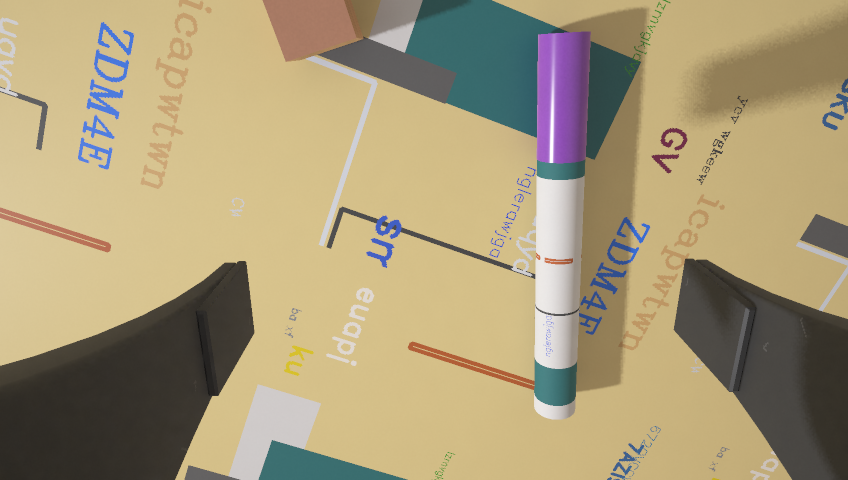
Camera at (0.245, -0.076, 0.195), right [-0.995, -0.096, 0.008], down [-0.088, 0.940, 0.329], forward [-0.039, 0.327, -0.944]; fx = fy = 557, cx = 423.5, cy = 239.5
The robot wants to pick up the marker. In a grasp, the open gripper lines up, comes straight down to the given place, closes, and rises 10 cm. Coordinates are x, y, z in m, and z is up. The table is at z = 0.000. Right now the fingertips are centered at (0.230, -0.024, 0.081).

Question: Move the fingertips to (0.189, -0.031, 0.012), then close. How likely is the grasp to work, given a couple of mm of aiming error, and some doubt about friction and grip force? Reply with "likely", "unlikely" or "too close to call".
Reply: too close to call

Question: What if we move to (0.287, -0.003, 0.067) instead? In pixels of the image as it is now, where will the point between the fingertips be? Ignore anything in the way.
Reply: (229, 328)

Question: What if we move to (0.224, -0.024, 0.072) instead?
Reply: (484, 281)
